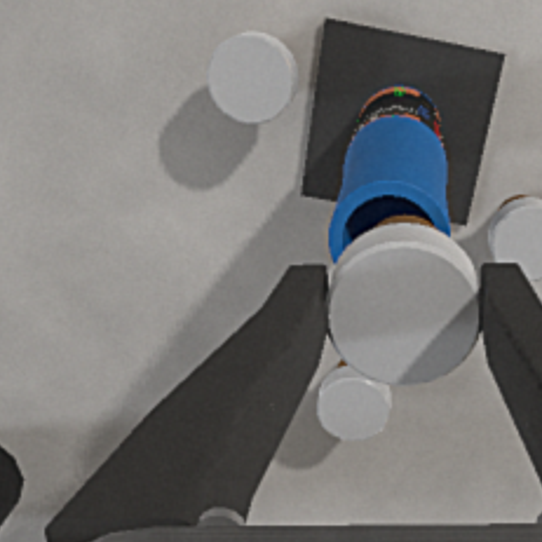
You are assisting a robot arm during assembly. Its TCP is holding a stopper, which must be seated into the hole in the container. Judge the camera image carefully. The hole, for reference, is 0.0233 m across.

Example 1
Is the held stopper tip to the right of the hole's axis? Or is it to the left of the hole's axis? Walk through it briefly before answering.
Tip at [405, 255], hole at [389, 241]
Gap along the axis ≈ 1.2 mm
Pushed straight in, it lands at [405, 254]
Its miss has a component of 16.1 px right
Scale that way ≈ 4.07 px/mm
Offset = 16.1 / 4.07 = 4.0 mm
=> Right

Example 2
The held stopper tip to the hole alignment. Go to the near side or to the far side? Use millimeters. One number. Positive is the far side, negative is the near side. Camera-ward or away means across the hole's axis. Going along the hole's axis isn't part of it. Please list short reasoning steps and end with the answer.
Tip at [405, 255], hole at [389, 241]
Gap along the axis ≈ 1.2 mm
Pushed straight in, it lands at [405, 254]
Its miss has a component of 12.1 px to the far side
Scale that way ≈ 3.85 px/mm
Offset = 12.1 / 3.85 = 3.1 mm
=> -3.1

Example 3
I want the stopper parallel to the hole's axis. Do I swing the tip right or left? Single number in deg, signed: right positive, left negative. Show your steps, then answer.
Tip at [405, 255]
30 mm back along its center line: [404, 304]
If it were straight, that would be at [403, 303]
The difference has a component of 0.6 px right
At about 4.75 px/mm, that's 0.6 / 4.75 = 0.1 mm
Its rear end leans asin(0.1 / 30) = 0° that way
=> 0

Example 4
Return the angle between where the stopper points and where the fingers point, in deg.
0

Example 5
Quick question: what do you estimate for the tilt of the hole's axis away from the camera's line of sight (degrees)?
19
